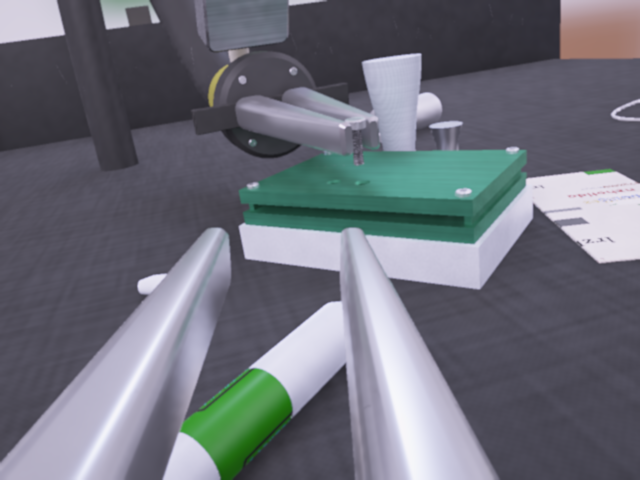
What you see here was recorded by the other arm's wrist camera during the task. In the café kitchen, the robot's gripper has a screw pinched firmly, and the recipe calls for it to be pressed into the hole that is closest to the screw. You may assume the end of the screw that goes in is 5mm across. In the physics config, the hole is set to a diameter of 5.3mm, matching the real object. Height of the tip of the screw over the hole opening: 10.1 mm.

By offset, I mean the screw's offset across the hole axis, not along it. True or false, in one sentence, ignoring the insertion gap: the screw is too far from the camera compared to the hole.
False, it is not too far from the camera.

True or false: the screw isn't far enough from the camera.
True

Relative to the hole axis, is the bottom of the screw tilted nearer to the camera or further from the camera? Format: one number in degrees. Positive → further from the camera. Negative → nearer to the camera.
2.9

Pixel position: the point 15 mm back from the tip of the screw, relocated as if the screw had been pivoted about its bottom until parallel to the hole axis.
[355, 132]

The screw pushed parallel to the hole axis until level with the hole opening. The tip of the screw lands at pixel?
[361, 185]

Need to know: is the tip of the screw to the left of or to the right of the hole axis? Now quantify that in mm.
left, 0.6 mm

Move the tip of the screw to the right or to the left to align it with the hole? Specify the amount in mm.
right, 0.6 mm

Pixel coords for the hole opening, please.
[362, 182]

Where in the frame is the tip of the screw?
[358, 164]

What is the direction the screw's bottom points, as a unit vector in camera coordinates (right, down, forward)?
[0.11, 0.91, 0.39]

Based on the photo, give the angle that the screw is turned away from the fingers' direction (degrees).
90.0°
